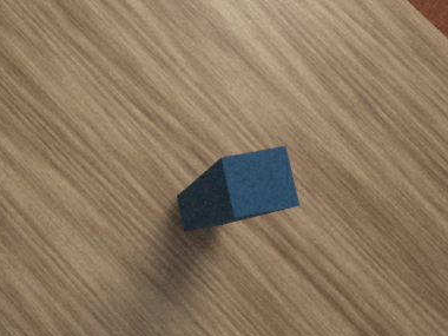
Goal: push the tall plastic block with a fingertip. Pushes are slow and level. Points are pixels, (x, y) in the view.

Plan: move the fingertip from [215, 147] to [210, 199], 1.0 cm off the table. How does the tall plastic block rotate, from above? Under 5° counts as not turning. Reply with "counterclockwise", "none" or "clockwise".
clockwise
